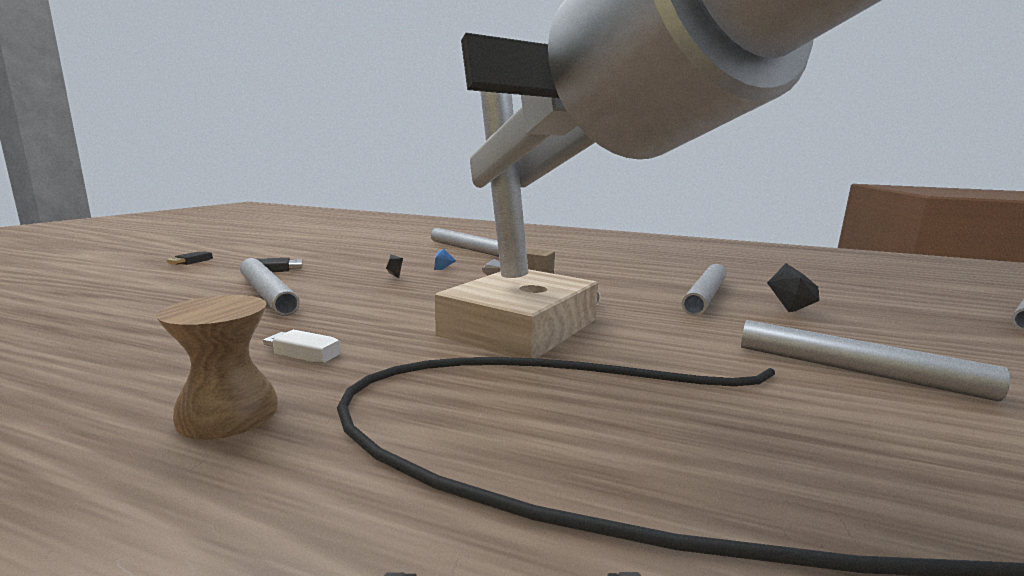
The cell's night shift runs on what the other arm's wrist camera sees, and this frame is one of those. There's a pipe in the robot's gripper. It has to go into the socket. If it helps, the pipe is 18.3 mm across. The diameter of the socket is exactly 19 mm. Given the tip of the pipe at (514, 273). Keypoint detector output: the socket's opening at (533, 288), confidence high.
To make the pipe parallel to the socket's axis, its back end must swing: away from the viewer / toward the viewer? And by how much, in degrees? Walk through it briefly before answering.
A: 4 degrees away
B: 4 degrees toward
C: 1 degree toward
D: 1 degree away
If it were straight, the pipe would be seen about 76° from end-on
It's seen about 72° from end-on
Its back end leans 76 - 72 = 4° toward the viewer, so its tip points away from the viewer
Answer: A

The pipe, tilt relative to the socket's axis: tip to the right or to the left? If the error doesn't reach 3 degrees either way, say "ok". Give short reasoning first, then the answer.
Tip at (514, 273)
50 mm back along its center line: (507, 198)
If it were straight, that would be at (517, 197)
The difference has a component of 10.2 px to the left
At about 1.58 px/mm, that's 10.2 / 1.58 = 6.5 mm
Its back end leans asin(6.5 / 50) = 7° that way, so its tip points to the right
Answer: Right
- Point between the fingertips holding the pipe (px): (499, 171)
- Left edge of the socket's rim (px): (519, 288)
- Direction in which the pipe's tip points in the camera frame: [0.10, 0.94, 0.33]
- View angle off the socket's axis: 74 degrees
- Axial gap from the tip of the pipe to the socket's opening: 10.4 mm
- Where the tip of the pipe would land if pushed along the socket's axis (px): (514, 288)
